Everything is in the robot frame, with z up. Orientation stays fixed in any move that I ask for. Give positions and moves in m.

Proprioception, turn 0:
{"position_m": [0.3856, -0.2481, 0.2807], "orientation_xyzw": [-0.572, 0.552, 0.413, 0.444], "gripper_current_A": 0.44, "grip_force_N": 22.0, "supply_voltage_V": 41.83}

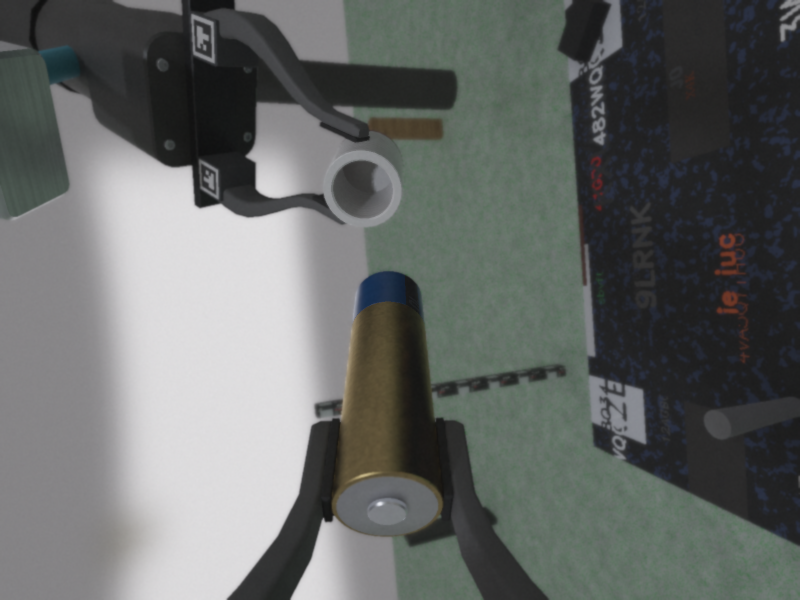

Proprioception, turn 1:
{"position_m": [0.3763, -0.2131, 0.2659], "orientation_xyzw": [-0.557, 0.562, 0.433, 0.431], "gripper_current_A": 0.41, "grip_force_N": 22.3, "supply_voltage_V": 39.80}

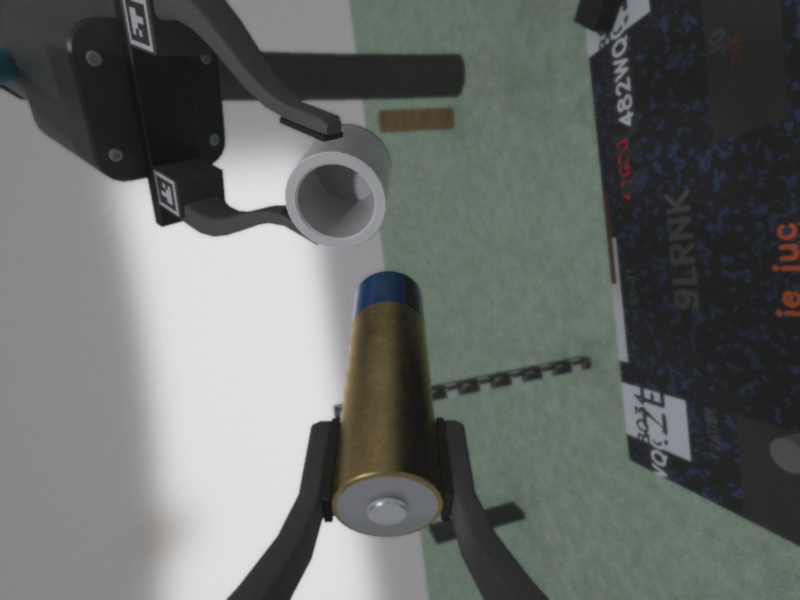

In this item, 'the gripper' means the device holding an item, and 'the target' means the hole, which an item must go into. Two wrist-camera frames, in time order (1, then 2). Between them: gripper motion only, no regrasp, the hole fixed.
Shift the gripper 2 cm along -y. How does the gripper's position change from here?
[0.0000, -0.0200, 0.0000]

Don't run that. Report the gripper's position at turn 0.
[0.3856, -0.2481, 0.2807]
